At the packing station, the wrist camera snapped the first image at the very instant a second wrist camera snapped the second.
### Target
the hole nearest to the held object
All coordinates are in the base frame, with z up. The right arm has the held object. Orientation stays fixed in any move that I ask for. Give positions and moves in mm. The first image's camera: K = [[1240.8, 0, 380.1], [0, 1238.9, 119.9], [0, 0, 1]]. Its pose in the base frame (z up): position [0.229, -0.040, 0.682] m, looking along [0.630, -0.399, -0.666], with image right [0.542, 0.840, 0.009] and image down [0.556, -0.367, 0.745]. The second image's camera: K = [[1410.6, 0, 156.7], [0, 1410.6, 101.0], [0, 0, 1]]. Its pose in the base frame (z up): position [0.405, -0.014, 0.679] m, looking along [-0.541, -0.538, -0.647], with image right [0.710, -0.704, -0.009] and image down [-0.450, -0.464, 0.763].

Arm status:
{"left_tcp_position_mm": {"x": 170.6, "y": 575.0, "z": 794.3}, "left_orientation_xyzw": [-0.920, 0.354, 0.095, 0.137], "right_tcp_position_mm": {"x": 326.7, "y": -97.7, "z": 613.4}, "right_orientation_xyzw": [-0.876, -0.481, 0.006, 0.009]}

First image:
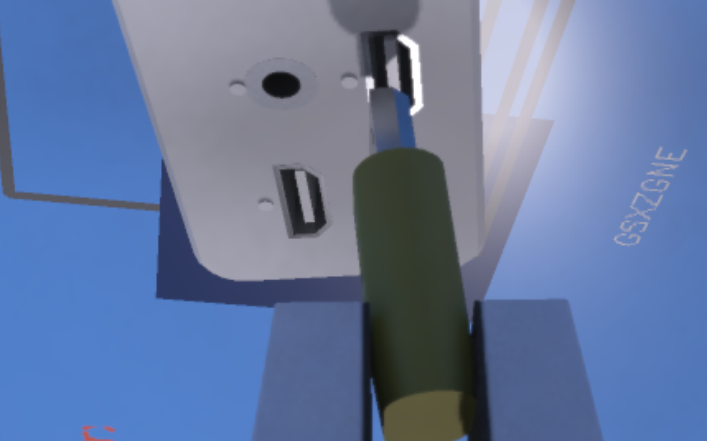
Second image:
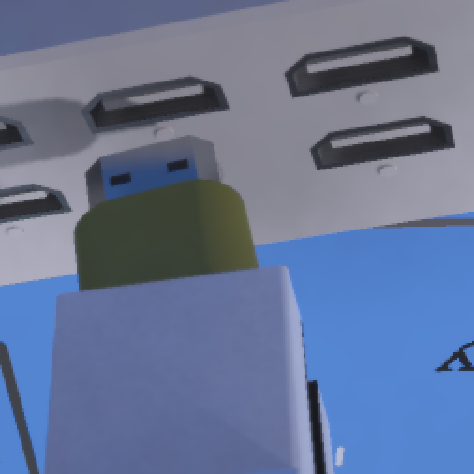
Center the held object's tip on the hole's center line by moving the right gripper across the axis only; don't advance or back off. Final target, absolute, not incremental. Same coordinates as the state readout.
{"x": 327.4, "y": -97.4, "z": 613.4}
